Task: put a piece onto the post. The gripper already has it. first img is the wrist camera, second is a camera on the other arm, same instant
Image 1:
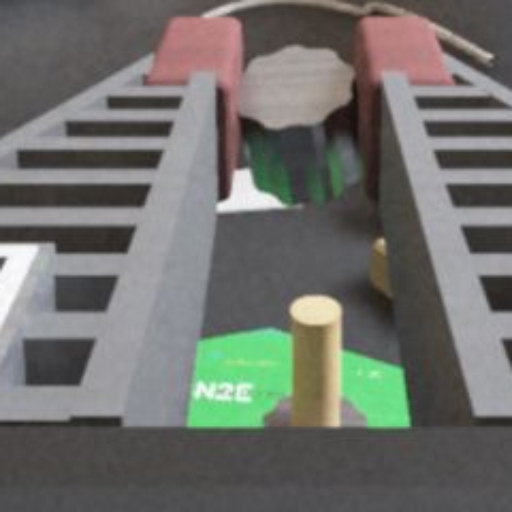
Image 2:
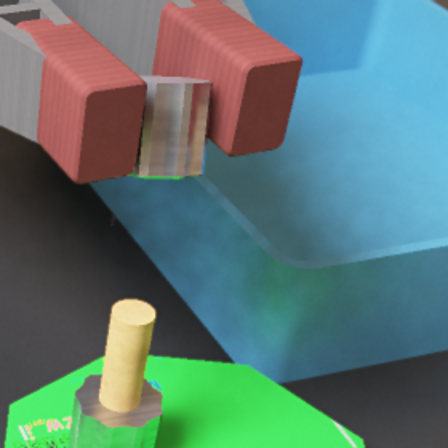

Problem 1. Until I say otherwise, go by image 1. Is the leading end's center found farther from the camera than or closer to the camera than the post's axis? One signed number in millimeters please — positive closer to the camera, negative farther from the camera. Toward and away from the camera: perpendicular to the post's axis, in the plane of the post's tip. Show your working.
Image 1: leading end at (307, 163), post at (315, 310)
Image 2: leading end at (151, 171), post at (133, 312)
Let g be the gap along the axis, d the offset away from image 1's camera, and s the offset to the right in image 1
s ≈ -1.2 mm
In image 1 it looks 18.0 mm out along the axis: 0.84 g + 0.54 d = 18.0
In image 2 it looks 21.2 mm out along the axis: 0.81 g - 0.49 d - 0.31 s = 21.2
Solving: g = 23.6 mm, d = -3.4 mm
So: 3.4
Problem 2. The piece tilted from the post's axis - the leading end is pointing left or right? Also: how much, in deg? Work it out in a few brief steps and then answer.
Leading end at (307, 163)
10 mm back along its center line: (296, 105)
If it were straight, that would be at (307, 90)
The difference has a component of 10.3 px left
At about 8.0 px/mm, that's 10.3 / 8.0 = 1.3 mm
Its rear end leans asin(1.3 / 10) = 7° that way, so its leading end points right
So: right, 7 degrees
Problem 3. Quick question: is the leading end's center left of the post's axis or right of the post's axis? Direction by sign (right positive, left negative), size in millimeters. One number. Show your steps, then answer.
Leading end at (307, 163), post at (315, 310)
Gap along the axis ≈ 23.6 mm
Pushed straight on, it lands at (306, 324)
Its miss has a component of 8.7 px left
Scale that way ≈ 7.33 px/mm
Offset = 8.7 / 7.33 = 1.2 mm
So: -1.2
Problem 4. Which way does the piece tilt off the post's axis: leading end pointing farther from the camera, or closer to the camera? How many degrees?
farther, 20 degrees
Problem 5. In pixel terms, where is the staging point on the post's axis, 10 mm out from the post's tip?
(316, 244)
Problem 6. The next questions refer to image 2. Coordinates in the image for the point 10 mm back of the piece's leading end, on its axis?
(157, 102)
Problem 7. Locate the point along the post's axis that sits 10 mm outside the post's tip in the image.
(142, 260)
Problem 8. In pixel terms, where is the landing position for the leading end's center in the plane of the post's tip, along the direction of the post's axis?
(130, 299)
